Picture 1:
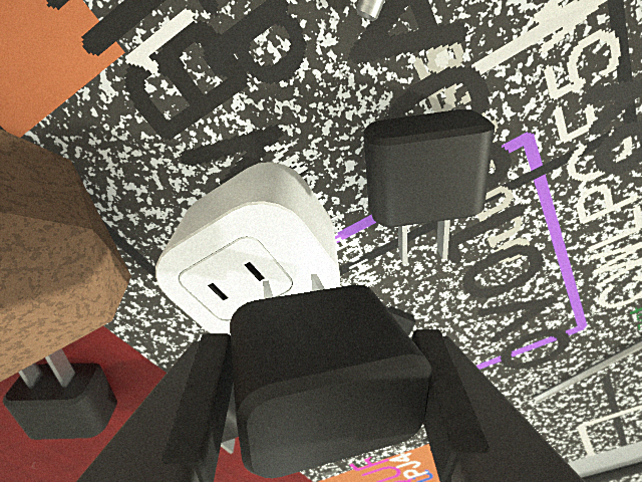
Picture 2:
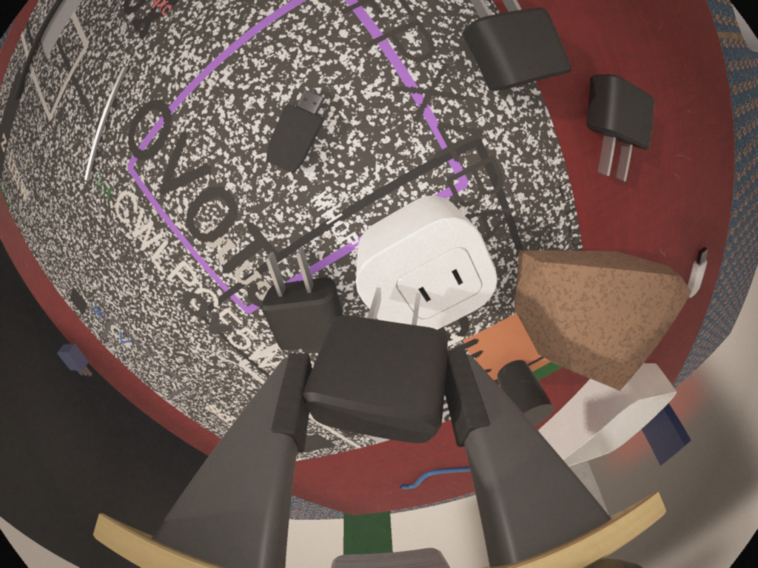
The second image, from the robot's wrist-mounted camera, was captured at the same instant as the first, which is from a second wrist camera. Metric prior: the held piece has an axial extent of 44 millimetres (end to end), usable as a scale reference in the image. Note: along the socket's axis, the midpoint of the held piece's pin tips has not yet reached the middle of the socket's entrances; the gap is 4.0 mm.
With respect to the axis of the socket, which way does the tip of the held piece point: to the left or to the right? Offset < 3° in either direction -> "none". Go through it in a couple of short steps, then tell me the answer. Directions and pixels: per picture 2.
Tip at (398, 296)
30 mm back along its center line: (380, 377)
If it were straight, that would be at (410, 367)
The difference has a component of 32.7 px to the left
At about 4.0 px/mm, that's 32.7 / 4.0 = 8.2 mm
Its tail end leans asin(8.2 / 30) = 16° that way, so its tip points to the right
Final answer: right
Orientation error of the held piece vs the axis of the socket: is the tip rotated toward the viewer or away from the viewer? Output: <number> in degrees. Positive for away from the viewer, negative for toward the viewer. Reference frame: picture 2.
-5
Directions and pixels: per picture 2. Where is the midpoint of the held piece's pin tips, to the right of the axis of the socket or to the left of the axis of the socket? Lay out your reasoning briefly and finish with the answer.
Tip at (398, 296), socket at (441, 285)
Gap along the axis ≈ 4.0 mm
Pushed straight in, it lands at (397, 289)
Its miss has a component of 43.3 px to the left
Scale that way ≈ 2.96 px/mm
Offset = 43.3 / 2.96 = 14.6 mm
Final answer: left
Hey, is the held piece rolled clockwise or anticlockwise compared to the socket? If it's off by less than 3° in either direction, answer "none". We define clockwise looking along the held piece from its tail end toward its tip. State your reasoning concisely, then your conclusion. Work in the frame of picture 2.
Across its tip, its midline runs from (376, 293) to (420, 299)
Matched to the socket, that would run from (380, 302) to (417, 290)
So it's rolled about 33° clockwise
Final answer: clockwise
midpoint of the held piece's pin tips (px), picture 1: (290, 287)
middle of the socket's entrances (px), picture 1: (236, 282)
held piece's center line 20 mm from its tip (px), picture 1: (308, 332)
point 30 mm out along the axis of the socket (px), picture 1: (211, 375)
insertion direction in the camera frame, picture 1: [-0.04, -0.54, 0.84]
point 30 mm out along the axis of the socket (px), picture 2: (465, 349)
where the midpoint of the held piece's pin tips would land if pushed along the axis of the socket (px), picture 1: (290, 277)
